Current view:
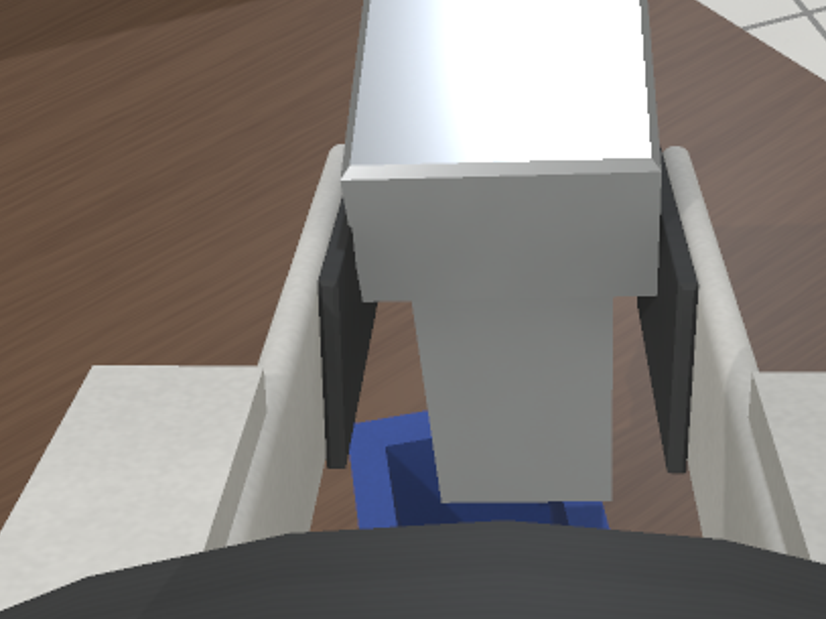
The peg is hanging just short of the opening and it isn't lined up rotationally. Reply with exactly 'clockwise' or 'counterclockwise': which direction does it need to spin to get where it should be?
counterclockwise
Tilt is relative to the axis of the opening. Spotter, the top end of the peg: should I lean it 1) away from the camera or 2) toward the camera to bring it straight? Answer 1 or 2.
1
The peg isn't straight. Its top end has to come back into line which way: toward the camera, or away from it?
away
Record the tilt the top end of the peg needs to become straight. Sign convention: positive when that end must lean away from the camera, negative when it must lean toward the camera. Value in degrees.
3.0°
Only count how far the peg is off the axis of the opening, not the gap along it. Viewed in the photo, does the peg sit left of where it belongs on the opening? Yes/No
No
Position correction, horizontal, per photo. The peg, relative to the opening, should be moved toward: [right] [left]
Left
